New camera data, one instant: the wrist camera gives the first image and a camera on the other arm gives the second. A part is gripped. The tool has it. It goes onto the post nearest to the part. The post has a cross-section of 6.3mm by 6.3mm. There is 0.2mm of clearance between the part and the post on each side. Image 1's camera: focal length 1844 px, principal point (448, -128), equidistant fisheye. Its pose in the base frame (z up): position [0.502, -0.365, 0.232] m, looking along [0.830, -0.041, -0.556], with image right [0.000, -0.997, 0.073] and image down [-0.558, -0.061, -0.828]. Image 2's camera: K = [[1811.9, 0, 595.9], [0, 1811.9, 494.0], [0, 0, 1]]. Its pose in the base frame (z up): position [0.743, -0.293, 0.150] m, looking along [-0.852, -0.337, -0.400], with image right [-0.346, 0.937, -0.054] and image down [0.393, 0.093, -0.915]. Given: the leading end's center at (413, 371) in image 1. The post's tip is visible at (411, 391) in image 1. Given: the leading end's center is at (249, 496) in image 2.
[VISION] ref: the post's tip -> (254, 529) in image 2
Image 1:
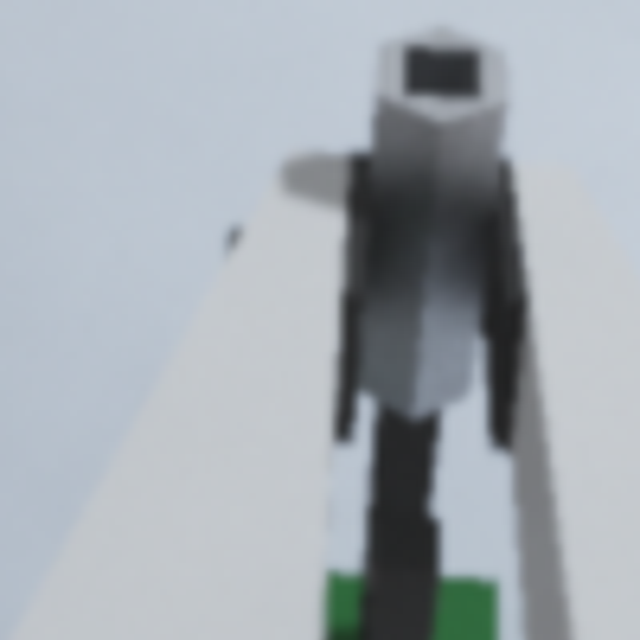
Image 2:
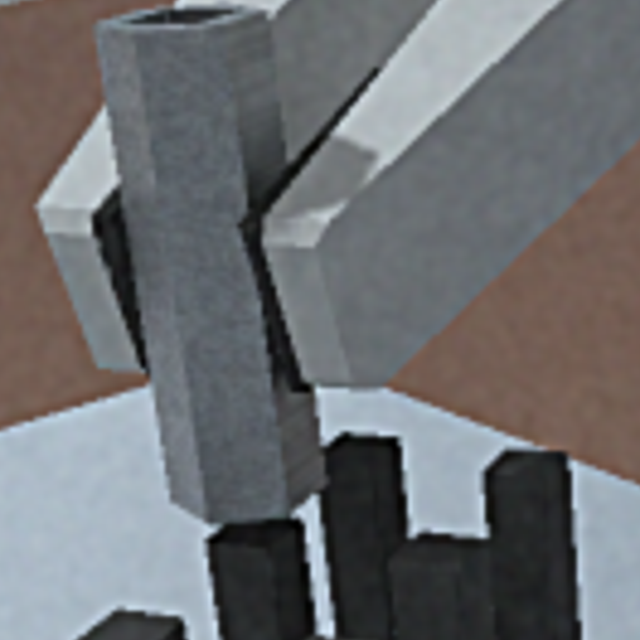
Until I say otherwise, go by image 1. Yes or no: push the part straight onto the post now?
Yes. It's lined up and straight, so guide it straight on.
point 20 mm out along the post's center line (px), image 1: (424, 255)
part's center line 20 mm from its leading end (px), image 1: (426, 232)
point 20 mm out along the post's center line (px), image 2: (222, 303)
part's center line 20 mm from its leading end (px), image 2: (217, 266)
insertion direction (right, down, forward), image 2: [0.05, 0.91, 0.40]
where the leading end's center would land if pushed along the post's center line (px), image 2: (254, 529)
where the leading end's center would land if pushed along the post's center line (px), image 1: (411, 391)
